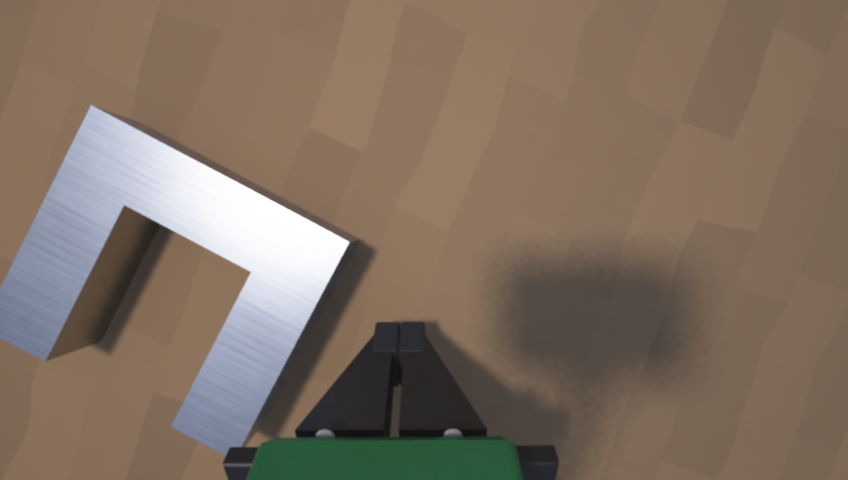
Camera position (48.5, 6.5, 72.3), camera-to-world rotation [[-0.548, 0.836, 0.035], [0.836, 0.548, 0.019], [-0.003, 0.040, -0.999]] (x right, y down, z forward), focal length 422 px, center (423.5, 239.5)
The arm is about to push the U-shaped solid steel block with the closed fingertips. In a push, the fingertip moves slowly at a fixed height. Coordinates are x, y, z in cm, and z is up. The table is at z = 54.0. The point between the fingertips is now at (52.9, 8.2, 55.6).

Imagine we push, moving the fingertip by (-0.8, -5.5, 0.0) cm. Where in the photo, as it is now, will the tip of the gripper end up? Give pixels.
(295, 246)

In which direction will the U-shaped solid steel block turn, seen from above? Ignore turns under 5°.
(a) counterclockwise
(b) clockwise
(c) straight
a

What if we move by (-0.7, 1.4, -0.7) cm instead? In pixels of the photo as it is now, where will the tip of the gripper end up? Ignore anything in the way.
(439, 338)

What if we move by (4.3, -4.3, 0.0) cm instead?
(252, 368)

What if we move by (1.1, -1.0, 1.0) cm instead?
(360, 356)

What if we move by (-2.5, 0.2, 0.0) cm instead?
(439, 289)

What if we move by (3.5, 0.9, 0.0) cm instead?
(370, 423)
